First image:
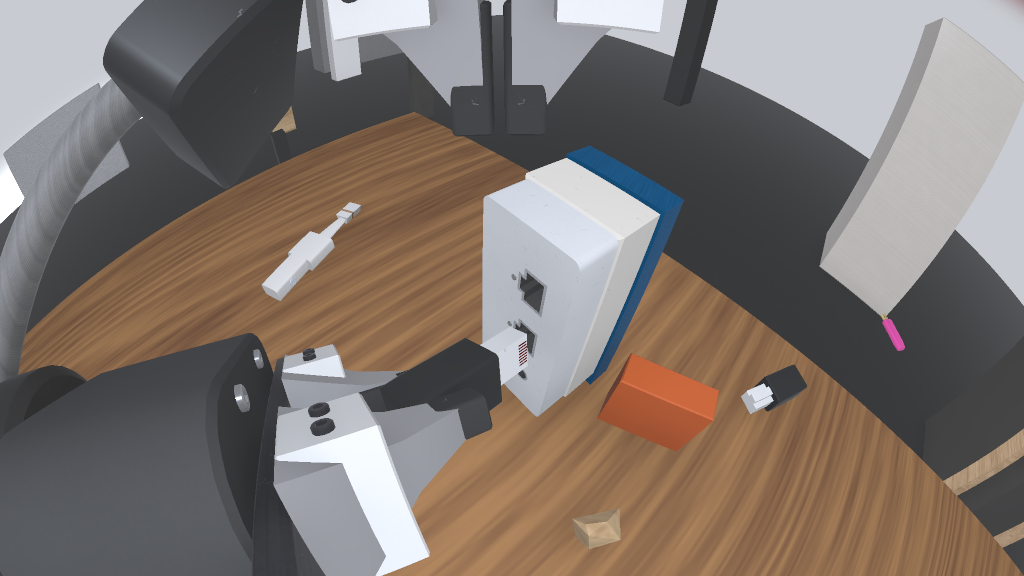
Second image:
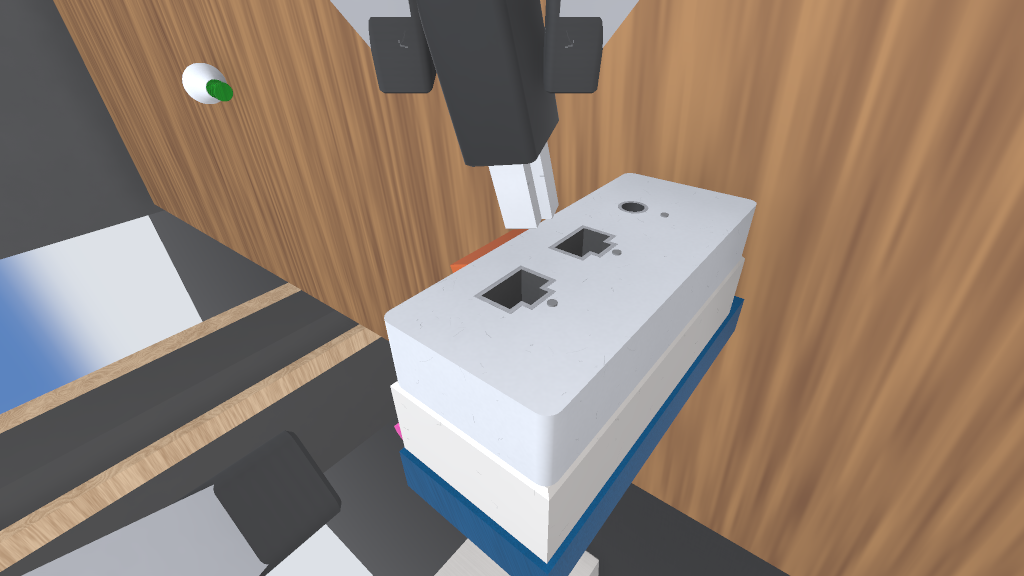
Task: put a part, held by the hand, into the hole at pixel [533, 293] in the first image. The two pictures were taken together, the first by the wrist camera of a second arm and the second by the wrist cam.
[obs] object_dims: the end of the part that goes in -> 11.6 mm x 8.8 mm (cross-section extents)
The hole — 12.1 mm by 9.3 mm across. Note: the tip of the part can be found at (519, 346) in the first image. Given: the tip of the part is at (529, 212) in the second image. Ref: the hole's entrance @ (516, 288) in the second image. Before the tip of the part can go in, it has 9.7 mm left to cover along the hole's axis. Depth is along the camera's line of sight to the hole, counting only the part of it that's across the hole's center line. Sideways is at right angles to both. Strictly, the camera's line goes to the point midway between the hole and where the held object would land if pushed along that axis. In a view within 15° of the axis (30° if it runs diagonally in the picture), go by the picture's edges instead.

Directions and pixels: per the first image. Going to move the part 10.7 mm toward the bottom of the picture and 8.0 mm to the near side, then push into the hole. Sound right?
Not yet. That move goes the wrong way. Tilt the part's back end 13.0° to the far side, pivoting on its tip. Turn it 20.2° clockwise, as seen from its back end. Shift the part 10.7 mm toward the top of the picture and 8.0 mm to the near side. Then slide it straight in.
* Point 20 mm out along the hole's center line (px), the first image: (480, 327)
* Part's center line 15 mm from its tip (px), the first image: (484, 369)
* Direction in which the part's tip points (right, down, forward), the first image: [0.66, -0.35, 0.67]
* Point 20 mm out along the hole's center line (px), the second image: (513, 189)
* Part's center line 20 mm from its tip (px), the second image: (508, 117)
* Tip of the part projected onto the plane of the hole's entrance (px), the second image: (530, 254)
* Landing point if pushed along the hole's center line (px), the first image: (542, 329)
